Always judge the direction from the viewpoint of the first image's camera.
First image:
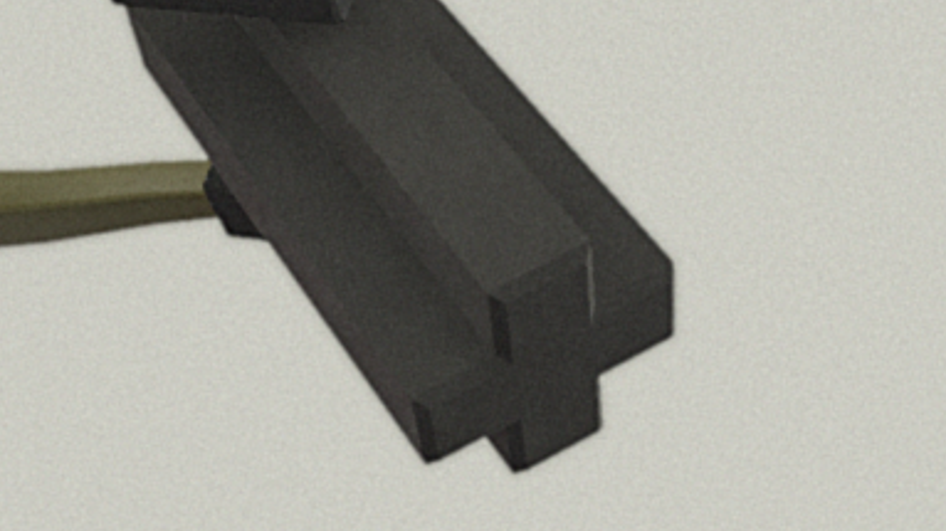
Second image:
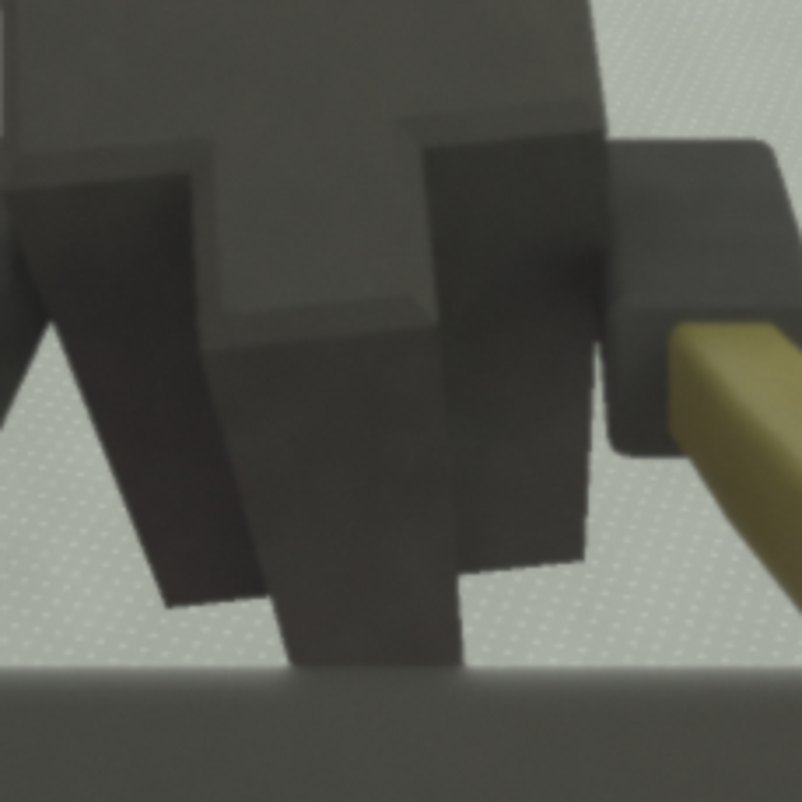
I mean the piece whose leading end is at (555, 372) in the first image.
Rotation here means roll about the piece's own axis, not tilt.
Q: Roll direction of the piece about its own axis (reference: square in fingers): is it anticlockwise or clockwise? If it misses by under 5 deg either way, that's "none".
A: clockwise
